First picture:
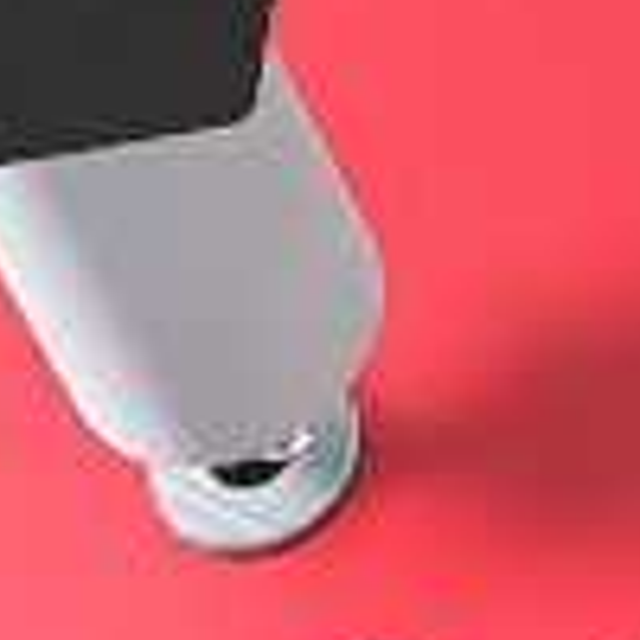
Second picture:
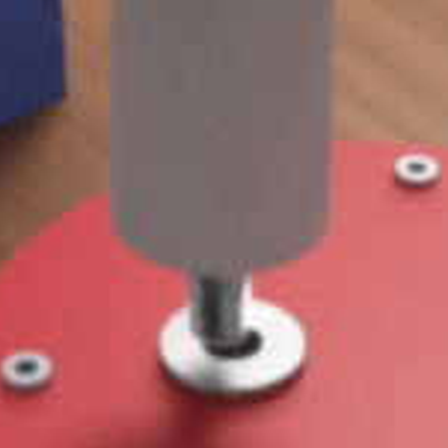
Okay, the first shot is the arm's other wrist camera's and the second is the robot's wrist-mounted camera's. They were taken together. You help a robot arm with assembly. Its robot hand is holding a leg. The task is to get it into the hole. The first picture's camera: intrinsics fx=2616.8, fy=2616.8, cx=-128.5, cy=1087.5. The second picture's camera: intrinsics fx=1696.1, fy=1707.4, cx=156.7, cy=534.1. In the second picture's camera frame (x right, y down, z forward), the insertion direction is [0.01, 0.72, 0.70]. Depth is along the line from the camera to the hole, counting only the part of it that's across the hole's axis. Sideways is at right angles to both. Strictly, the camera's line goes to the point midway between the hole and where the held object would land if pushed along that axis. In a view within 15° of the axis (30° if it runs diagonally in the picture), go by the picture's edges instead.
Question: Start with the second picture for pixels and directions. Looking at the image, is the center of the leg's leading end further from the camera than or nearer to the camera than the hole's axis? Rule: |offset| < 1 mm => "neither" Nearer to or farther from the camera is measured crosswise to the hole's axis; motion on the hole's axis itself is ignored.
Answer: Nearer

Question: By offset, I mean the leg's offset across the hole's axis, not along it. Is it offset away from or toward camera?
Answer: Toward

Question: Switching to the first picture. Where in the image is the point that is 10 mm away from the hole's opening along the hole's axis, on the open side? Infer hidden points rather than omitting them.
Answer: (208,374)

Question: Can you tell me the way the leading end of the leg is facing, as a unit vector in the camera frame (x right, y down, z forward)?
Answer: [0.40, 0.27, 0.88]

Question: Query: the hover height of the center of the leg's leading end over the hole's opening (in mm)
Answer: 4

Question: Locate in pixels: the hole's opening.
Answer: (250,446)

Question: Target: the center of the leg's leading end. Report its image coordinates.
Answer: (278,424)

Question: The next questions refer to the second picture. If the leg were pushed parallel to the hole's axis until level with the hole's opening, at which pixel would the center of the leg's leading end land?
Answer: (216,357)

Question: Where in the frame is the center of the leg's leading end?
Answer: (217,328)

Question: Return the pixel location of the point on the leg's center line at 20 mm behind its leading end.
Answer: (220,151)

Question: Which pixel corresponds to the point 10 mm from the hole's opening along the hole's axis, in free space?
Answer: (234,259)

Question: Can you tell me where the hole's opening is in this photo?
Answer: (232,341)

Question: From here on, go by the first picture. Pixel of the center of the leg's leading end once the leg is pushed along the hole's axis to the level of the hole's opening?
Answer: (292,449)
